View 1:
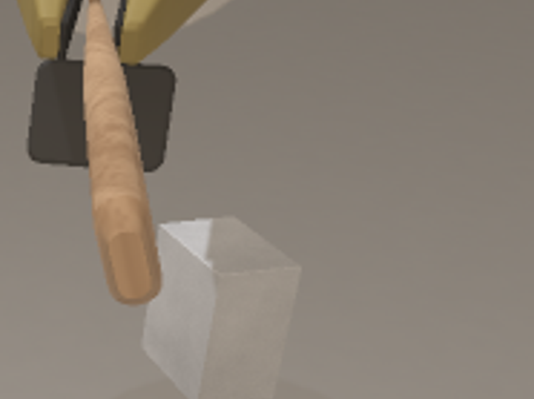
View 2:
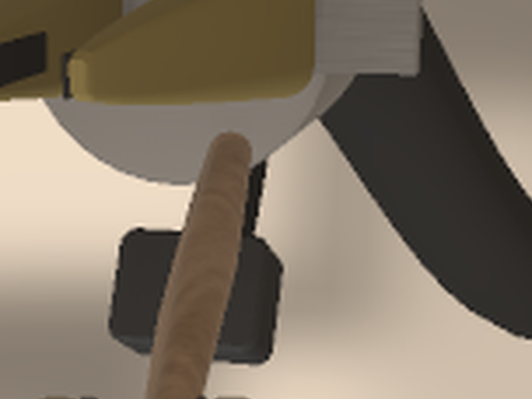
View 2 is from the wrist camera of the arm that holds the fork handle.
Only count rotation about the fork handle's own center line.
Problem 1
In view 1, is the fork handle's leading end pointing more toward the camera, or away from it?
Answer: Toward
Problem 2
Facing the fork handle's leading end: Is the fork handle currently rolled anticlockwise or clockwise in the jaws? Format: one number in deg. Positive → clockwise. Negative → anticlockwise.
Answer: -18
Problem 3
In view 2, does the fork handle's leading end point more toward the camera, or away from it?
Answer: Away
